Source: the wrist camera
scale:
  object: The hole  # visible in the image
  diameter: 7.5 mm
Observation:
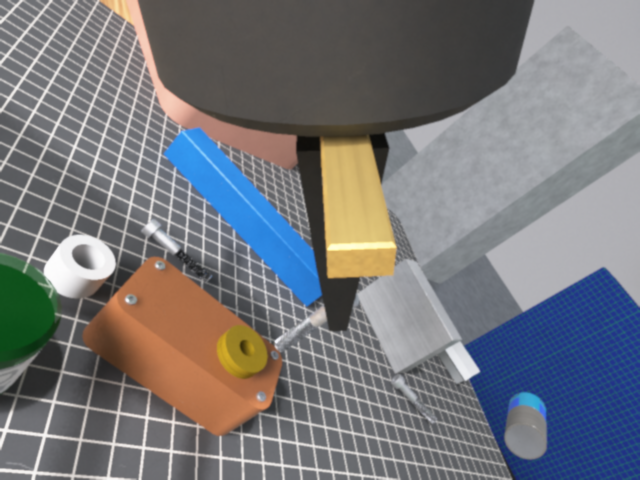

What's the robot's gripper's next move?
Move the held object 7 mm up in the image and 8 mm toward the camera. Then push it straight in.
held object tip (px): [279, 345]
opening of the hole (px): [247, 348]
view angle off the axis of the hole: 48°
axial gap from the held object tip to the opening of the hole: 8 mm
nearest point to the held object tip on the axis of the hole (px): [259, 338]
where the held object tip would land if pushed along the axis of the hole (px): [267, 355]
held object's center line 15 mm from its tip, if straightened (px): [303, 328]
